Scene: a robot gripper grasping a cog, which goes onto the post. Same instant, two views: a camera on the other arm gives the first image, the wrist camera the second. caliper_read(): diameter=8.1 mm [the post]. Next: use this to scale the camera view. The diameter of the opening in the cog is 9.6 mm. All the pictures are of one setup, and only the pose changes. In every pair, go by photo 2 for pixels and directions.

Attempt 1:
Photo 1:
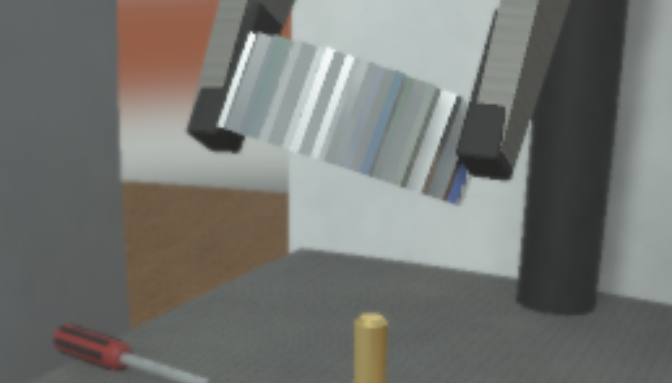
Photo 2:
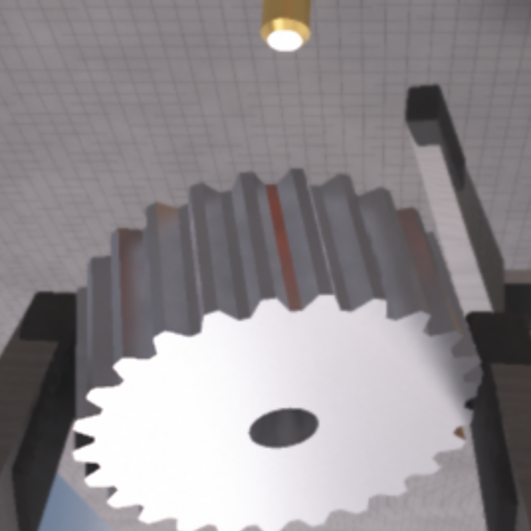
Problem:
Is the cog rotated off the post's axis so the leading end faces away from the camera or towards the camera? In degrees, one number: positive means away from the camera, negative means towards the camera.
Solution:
16

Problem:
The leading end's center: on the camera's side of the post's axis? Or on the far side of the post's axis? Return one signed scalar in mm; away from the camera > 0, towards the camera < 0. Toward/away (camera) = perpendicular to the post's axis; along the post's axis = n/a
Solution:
13

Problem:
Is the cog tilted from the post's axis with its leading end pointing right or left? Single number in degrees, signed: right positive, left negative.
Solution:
-11

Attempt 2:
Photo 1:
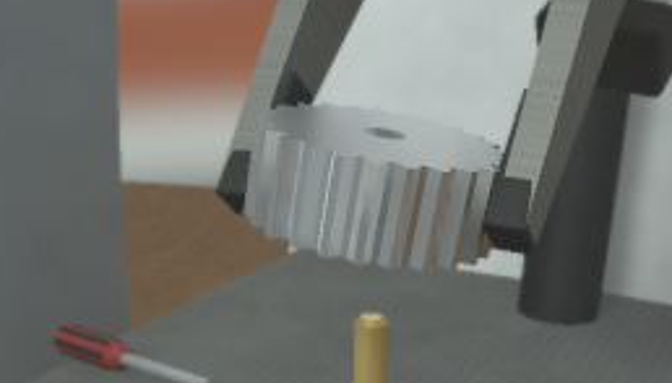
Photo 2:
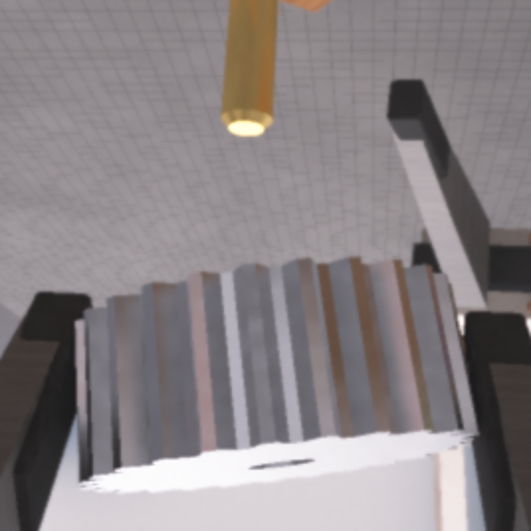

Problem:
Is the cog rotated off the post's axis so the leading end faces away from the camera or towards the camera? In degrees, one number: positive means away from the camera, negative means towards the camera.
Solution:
0

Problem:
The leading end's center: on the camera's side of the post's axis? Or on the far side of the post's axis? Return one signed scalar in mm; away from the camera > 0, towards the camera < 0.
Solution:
9

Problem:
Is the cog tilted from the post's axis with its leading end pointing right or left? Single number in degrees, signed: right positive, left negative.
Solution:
-10
